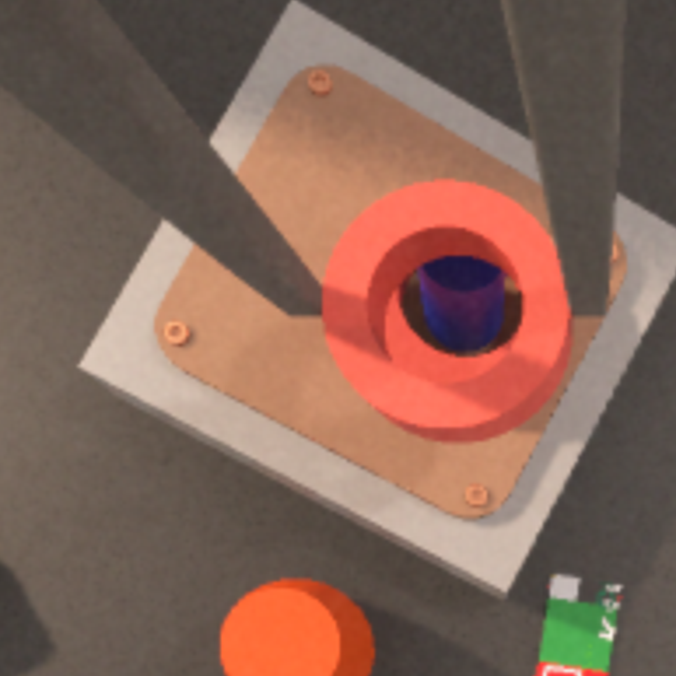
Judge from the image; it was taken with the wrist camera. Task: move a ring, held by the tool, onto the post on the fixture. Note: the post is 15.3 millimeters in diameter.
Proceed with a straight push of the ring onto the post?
No. Tilt the ring's back end 9° right, pivoting on its lower end. Shift the ring 15 mm away from the camera. Then slide it straight on.
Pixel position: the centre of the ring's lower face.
(458, 328)
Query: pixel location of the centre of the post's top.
(461, 246)
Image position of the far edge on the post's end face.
(459, 201)
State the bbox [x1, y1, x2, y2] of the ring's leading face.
[343, 213, 573, 443]
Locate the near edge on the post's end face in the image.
(463, 292)
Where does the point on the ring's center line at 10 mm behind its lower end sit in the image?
(446, 306)
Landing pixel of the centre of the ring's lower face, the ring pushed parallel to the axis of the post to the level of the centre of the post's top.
(458, 334)
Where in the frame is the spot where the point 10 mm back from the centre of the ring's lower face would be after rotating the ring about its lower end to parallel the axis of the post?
(457, 306)
